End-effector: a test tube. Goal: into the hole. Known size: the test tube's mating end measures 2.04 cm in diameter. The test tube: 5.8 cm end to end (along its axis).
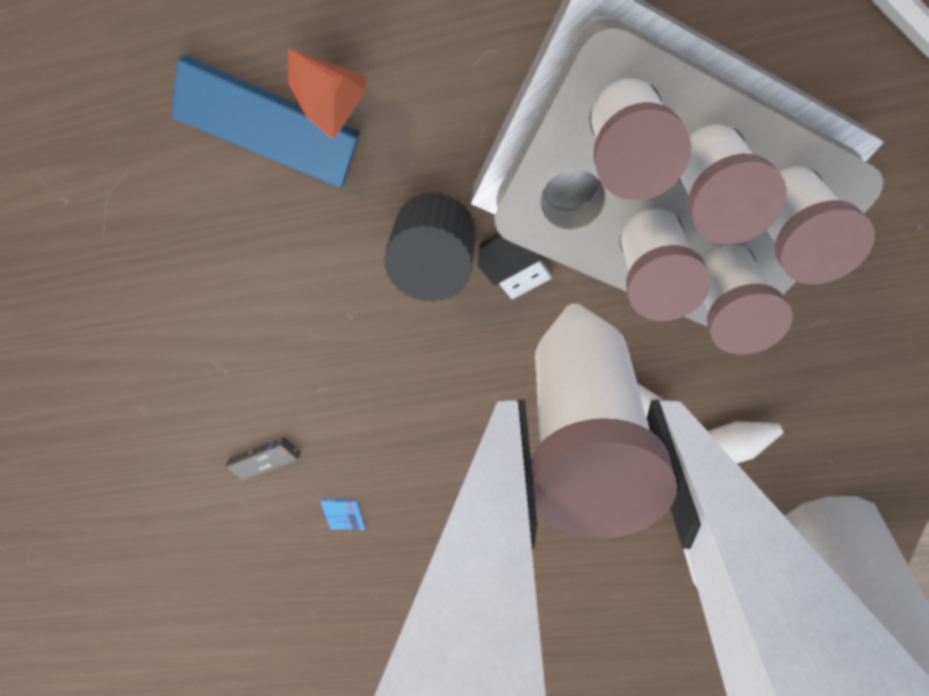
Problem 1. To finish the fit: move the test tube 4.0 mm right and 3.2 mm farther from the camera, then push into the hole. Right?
Not yet. Tilt the test tube's rear end 4.1° farther from the camera, pivoting on its tip. Then make that move, and push it straight in.
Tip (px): (574, 312)
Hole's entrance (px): (572, 200)
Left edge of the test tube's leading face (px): (564, 314)
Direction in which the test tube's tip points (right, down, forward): [0.06, -0.59, 0.81]
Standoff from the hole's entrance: 66.2 mm
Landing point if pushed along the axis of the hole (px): (559, 194)
